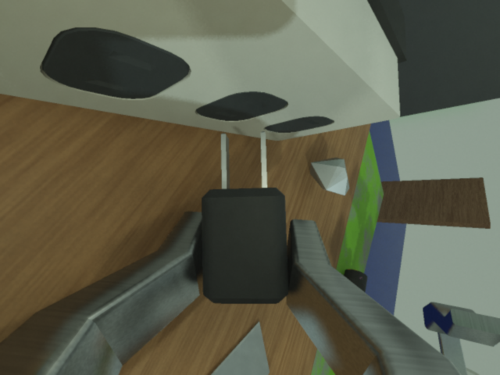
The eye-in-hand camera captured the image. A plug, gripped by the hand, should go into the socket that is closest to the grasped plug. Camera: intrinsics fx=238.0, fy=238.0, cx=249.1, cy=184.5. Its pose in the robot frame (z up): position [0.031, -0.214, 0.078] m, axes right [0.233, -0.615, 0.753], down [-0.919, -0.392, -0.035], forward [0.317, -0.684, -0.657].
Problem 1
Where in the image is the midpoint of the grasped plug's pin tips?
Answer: (243, 134)
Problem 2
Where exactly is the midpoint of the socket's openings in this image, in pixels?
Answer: (240, 109)
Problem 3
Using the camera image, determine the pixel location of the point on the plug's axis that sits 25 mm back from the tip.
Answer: (245, 210)
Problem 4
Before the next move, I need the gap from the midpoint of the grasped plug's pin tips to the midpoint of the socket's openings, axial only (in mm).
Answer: 5.7
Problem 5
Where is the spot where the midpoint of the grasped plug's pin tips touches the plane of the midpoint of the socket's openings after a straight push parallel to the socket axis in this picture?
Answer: (243, 117)
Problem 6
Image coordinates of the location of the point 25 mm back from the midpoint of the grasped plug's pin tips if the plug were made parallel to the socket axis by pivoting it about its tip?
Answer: (248, 209)
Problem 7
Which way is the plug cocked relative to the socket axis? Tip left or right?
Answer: right
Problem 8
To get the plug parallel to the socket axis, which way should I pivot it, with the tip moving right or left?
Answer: left
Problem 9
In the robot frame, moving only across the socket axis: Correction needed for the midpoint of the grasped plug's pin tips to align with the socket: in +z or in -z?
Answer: +z
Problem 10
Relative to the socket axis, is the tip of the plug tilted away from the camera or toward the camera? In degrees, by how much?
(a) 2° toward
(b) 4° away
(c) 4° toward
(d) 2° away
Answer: b
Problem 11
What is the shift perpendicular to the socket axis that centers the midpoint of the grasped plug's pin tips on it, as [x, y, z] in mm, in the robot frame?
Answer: [-3.0, 6.2, 5.5]
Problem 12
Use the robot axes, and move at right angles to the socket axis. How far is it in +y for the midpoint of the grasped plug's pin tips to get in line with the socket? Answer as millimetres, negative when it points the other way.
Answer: 6.2
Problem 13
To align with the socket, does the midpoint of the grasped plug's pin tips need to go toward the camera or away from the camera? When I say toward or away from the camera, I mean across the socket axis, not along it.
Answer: toward
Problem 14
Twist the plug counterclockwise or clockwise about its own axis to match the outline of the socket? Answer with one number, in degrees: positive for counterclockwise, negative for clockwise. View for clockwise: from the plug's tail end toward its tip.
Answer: 37
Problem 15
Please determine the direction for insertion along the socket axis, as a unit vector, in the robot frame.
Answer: [0.90, 0.43, 0.00]
